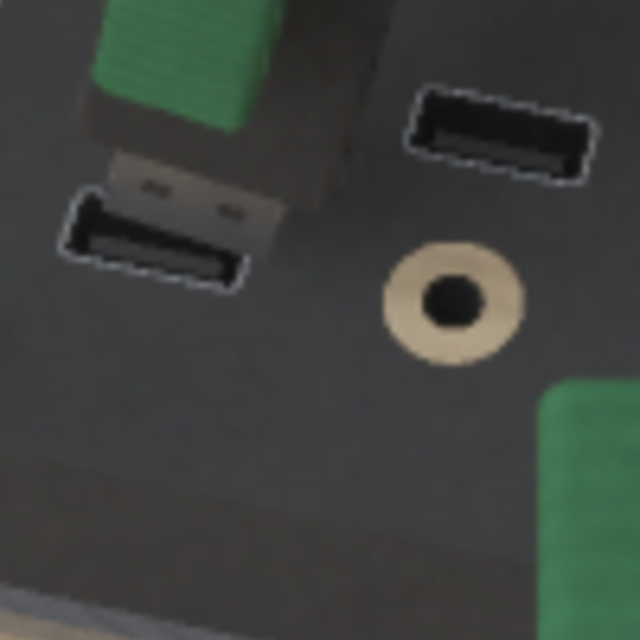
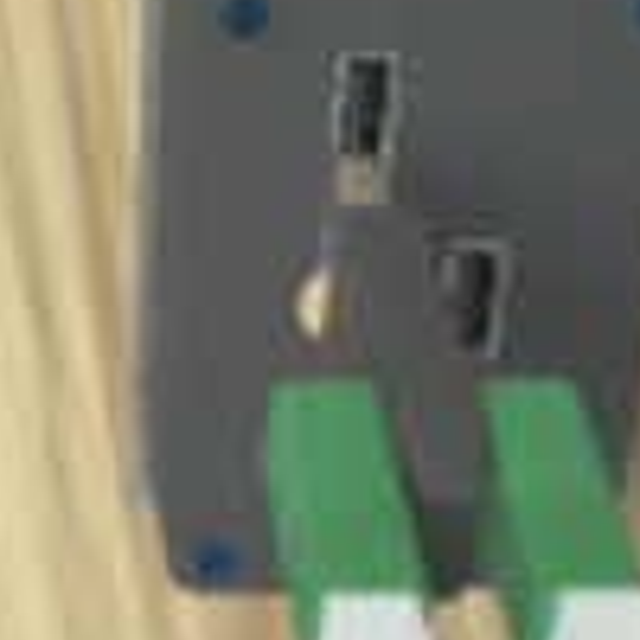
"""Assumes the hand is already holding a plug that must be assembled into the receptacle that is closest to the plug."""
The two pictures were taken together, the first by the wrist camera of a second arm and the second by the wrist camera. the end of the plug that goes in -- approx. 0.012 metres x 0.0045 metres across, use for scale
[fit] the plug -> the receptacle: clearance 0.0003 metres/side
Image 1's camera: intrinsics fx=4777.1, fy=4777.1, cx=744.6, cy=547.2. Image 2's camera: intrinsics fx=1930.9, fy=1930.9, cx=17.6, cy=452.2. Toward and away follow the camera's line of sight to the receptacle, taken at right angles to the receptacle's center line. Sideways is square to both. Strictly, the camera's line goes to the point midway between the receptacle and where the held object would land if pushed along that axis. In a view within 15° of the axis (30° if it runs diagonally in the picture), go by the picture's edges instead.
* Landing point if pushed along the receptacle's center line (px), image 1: (206, 297)
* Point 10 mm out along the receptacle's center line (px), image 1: (146, 167)
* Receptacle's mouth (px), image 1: (158, 239)
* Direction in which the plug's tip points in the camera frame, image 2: [-0.03, -0.67, 0.74]
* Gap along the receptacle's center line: 12 mm
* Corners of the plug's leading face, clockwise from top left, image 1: (119, 155), (286, 209), (268, 265), (100, 211)
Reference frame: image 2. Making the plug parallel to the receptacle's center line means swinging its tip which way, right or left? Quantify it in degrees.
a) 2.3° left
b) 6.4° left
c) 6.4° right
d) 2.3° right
b
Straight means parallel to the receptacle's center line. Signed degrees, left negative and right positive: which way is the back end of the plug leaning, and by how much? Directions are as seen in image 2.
-6.4°
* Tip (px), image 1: (194, 210)
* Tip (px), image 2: (347, 205)
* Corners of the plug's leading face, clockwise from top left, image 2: (332, 154), (378, 154), (361, 253), (318, 253)
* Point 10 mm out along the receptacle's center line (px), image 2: (384, 153)
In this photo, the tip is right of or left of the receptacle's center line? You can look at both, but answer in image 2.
Left
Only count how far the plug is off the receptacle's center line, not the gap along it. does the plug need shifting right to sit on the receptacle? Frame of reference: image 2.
yes
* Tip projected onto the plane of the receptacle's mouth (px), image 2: (325, 159)
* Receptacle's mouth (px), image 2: (364, 117)
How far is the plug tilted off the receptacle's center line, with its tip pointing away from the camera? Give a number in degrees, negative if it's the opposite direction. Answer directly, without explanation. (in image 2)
-9.6
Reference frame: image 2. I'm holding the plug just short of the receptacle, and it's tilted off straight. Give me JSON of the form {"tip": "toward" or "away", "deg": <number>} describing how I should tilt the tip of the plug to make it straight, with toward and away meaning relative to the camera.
{"tip": "away", "deg": 9.6}
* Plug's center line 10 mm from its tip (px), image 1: (211, 143)
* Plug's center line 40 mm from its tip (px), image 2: (421, 476)
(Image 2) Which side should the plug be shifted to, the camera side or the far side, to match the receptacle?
The camera side, 2 mm.
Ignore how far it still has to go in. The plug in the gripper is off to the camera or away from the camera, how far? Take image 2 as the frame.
Away from the camera, 2 mm.
